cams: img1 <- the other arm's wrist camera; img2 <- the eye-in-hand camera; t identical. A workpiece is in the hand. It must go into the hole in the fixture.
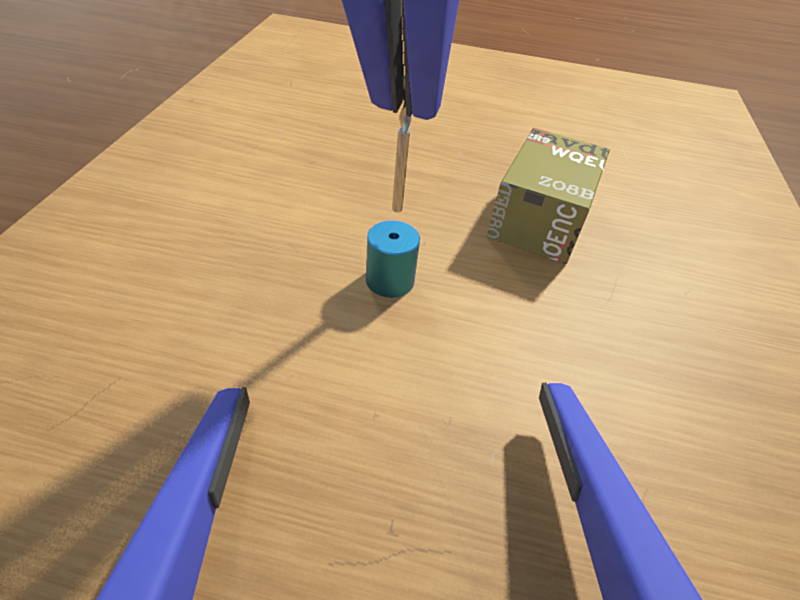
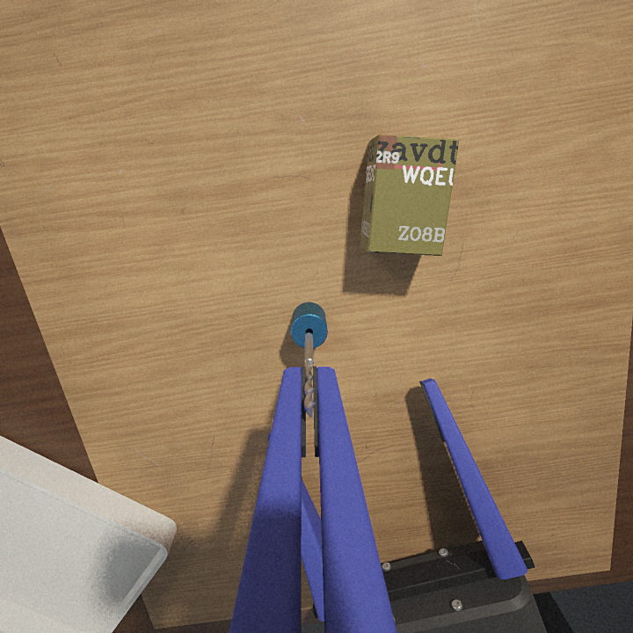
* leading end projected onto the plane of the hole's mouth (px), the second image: [308, 328]
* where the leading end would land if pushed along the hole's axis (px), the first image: [395, 232]

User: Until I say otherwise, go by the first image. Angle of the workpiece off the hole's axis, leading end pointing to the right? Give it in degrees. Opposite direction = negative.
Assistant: 0

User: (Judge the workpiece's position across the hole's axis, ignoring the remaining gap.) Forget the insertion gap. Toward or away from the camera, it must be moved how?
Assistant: Toward the camera

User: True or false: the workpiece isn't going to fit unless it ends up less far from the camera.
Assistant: True
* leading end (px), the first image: [397, 209]
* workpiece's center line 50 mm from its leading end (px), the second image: [309, 397]
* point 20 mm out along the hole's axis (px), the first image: [398, 181]
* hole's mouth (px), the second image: [309, 332]
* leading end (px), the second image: [308, 336]
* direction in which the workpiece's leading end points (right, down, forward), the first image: [-0.08, 0.68, 0.72]
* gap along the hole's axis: 8.9 mm
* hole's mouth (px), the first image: [393, 236]

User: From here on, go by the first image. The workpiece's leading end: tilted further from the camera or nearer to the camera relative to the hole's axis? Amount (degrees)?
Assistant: 0°
